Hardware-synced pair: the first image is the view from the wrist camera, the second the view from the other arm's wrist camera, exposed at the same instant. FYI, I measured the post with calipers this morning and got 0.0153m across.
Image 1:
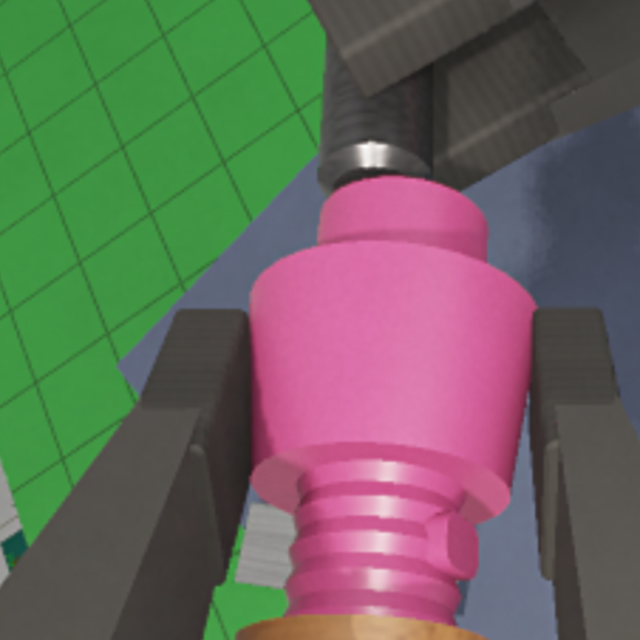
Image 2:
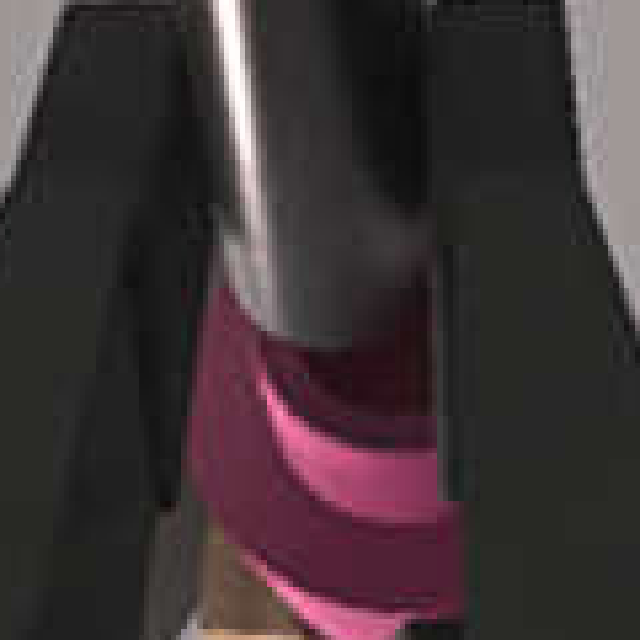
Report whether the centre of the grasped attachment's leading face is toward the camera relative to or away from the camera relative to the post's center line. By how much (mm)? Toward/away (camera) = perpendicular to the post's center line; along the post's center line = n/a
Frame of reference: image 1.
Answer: Away, 3 mm

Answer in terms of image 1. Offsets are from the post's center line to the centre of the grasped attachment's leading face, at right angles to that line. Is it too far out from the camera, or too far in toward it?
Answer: Too far out from the camera, 3 mm.

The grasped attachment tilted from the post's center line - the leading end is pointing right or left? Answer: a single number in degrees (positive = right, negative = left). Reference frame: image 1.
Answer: 3

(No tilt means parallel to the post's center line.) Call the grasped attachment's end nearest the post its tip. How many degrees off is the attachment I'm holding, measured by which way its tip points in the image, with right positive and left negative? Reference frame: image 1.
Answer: 3°

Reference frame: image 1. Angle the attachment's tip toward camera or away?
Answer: away

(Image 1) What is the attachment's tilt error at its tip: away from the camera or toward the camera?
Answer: The tip is off by 3° toward the camera.

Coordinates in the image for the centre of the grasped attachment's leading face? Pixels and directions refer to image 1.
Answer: (404, 225)

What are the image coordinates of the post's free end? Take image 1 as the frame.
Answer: (375, 193)

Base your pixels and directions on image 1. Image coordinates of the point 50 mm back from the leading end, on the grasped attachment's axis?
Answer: (373, 589)

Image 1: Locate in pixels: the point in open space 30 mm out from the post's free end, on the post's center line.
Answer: (369, 394)

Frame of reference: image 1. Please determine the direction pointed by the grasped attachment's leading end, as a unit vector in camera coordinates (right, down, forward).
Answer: [0.02, -0.90, 0.43]

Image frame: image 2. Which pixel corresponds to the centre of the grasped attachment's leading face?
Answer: (399, 314)

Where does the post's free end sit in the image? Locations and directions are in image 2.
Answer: (336, 270)

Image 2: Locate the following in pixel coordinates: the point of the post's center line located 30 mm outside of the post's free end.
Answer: (358, 448)

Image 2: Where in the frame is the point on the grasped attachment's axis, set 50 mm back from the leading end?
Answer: (432, 538)

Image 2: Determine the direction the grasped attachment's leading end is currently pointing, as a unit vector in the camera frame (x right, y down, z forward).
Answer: [-0.02, -0.48, -0.88]

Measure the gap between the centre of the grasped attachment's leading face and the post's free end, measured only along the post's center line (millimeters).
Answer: 3 mm

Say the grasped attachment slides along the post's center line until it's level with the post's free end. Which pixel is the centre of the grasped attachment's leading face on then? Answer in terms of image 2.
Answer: (398, 297)

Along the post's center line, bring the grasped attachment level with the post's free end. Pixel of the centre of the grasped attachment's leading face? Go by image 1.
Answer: (405, 210)
